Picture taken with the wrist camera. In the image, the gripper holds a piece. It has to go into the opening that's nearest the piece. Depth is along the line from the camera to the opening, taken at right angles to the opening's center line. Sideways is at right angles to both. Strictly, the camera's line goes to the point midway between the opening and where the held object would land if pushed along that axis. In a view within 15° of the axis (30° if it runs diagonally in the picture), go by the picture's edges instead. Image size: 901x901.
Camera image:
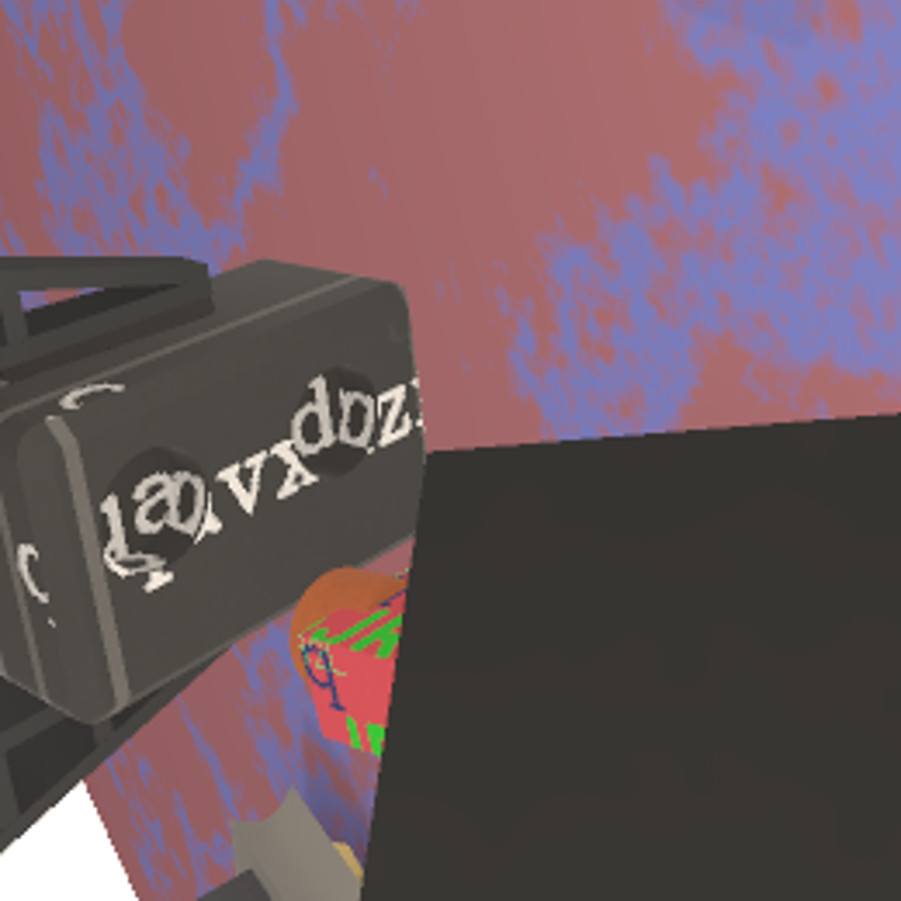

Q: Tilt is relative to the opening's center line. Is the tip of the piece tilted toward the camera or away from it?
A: away
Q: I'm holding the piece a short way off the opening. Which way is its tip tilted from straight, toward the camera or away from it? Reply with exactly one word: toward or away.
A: away
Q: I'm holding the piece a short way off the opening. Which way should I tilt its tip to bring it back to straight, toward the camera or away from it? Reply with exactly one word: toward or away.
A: toward
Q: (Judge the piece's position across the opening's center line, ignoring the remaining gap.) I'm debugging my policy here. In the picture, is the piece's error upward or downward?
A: Downward
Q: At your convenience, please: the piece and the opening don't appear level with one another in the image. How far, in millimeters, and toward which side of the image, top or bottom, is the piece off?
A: Toward the bottom, 3.9 mm
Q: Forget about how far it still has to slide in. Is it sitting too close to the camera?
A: No
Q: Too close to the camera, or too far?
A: Too far.
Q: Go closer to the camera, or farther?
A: Closer.
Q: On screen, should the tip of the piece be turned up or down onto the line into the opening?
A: up
